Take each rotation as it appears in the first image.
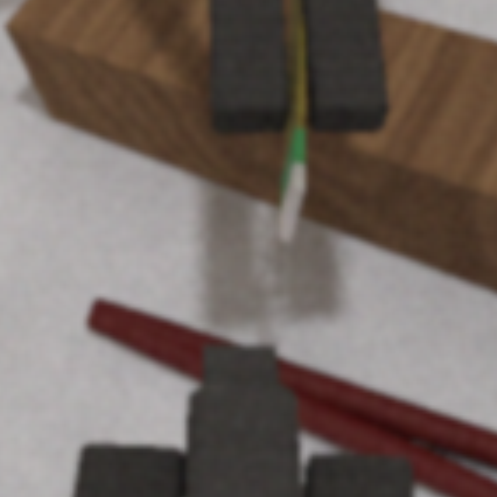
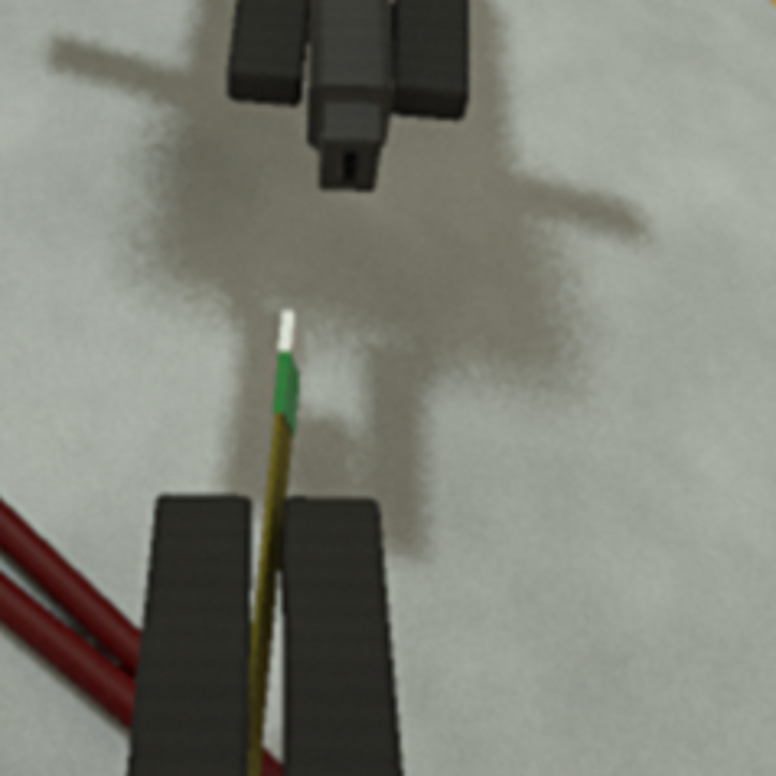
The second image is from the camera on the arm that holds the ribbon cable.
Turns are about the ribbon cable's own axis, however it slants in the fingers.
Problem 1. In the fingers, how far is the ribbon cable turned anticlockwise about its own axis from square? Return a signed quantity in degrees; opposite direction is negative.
-10

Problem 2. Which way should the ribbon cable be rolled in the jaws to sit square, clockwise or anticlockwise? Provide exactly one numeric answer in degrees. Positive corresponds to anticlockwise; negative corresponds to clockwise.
10
